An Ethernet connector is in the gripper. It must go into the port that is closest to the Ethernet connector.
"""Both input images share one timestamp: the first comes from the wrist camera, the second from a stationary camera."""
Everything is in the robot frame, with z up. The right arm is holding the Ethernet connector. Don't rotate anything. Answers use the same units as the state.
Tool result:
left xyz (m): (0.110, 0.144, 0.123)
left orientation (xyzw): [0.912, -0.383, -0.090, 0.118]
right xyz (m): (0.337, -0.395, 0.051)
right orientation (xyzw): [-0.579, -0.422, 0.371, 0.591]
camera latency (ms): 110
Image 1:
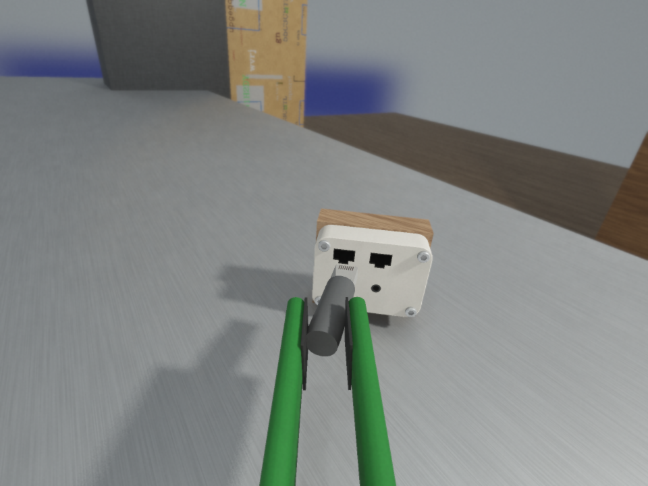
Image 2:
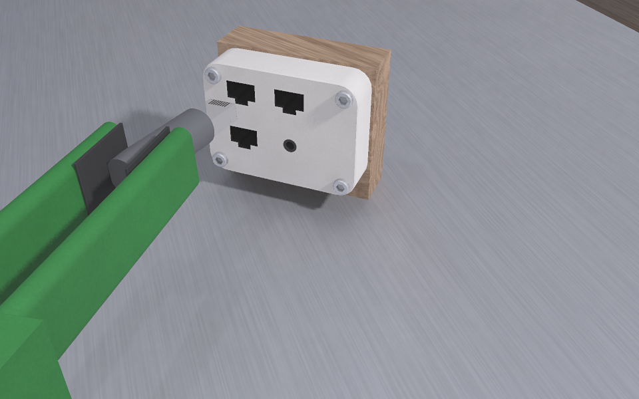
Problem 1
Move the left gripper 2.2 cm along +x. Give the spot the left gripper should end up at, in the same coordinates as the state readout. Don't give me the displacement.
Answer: (0.132, 0.144, 0.123)
